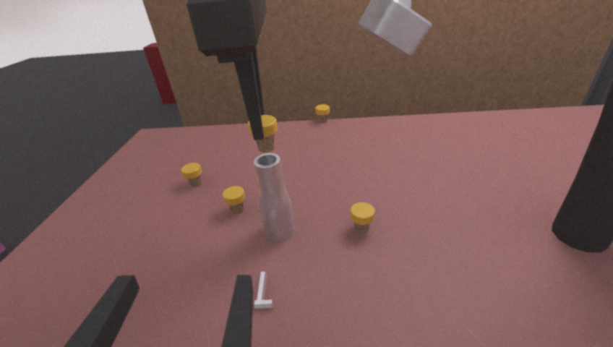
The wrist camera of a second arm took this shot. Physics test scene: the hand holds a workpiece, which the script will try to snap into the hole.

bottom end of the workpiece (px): (266, 148)
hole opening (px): (266, 159)
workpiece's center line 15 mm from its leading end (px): (264, 135)
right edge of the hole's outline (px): (276, 158)
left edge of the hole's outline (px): (257, 161)
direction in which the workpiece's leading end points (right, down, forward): [0.08, 0.82, 0.57]
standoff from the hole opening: 10.7 mm
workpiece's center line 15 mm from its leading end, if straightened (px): (264, 135)
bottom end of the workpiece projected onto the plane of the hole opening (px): (268, 157)
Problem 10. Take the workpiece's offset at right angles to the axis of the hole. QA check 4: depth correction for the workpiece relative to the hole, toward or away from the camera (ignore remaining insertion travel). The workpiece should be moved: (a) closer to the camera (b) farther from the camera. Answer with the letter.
a
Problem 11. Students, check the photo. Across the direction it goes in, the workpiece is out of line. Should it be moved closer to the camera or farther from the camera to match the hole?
Closer
